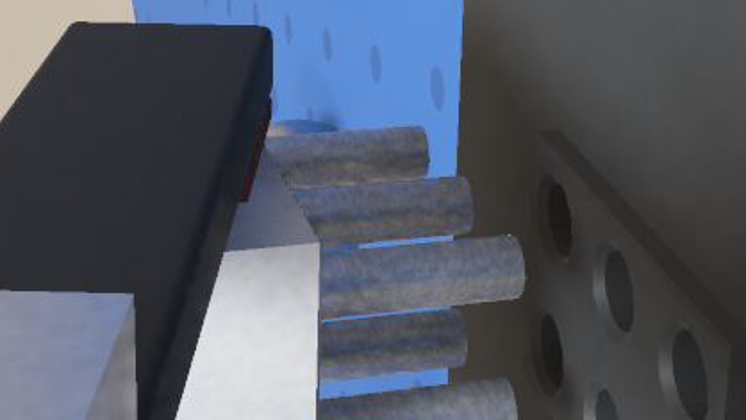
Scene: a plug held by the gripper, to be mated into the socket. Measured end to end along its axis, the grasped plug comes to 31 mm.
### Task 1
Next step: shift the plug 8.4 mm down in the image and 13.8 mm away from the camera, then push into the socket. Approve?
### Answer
Not yet. That move goes the wrong way. Twist the plug 3 degrees clockwise, as seen from its back end. Shift the plug 8.4 mm down in the image and 13.8 mm towards the camera. Then guide it straight in.

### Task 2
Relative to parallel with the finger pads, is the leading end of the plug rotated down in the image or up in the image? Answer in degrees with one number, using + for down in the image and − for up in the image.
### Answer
1

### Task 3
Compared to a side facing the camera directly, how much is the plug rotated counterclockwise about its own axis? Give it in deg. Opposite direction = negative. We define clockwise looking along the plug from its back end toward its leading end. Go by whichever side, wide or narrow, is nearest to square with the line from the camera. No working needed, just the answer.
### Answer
-27
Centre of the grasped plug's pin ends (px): (461, 271)
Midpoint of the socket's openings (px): (607, 362)
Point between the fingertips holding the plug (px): (173, 253)
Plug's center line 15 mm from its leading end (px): (286, 289)
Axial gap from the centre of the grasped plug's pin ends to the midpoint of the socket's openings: 6.3 mm
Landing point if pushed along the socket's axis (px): (532, 262)
